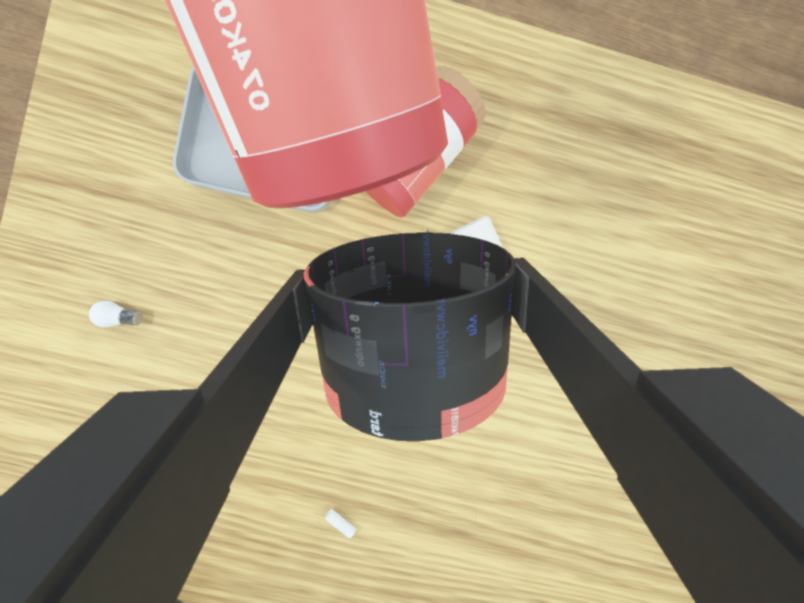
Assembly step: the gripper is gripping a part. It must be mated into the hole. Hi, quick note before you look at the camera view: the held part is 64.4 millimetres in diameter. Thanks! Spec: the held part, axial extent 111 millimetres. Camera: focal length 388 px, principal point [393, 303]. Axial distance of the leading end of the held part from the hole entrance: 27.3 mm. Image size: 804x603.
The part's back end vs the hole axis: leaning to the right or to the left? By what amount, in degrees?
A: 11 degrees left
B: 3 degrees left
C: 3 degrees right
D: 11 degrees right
A
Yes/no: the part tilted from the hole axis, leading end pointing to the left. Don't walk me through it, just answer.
No
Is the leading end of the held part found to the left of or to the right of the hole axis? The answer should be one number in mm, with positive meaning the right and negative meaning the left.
-16.4
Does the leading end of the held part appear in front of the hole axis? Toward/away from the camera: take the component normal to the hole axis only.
No
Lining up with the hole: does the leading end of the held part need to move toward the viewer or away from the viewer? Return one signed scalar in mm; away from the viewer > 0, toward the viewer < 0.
-11.1
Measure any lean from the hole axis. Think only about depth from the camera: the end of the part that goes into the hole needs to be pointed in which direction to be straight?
Toward the camera
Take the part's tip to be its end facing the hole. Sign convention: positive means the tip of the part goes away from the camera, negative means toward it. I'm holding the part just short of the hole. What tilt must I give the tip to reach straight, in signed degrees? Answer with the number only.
-5
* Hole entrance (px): [408, 260]
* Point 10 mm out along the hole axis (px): [406, 230]
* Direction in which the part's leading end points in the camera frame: [0.25, 0.83, 0.49]
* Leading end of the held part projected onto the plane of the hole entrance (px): [359, 253]
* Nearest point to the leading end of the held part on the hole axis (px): [403, 173]
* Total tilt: 12 degrees
